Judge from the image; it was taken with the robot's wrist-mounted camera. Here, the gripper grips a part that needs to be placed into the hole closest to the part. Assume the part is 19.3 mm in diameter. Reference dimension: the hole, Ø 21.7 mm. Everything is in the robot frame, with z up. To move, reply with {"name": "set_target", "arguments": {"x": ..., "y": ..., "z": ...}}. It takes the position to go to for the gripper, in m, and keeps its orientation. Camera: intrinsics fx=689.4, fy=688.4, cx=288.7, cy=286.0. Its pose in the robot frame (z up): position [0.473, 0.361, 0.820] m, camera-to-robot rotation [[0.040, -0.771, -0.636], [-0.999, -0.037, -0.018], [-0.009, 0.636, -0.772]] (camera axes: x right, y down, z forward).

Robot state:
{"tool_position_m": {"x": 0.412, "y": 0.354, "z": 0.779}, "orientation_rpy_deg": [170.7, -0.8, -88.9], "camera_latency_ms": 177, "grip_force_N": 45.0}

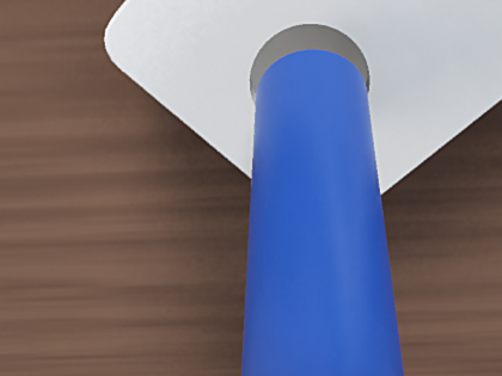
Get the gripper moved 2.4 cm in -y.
{"name": "set_target", "arguments": {"x": 0.412, "y": 0.330, "z": 0.779}}

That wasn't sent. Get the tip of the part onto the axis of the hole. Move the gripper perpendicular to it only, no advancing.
{"name": "set_target", "arguments": {"x": 0.412, "y": 0.354, "z": 0.779}}
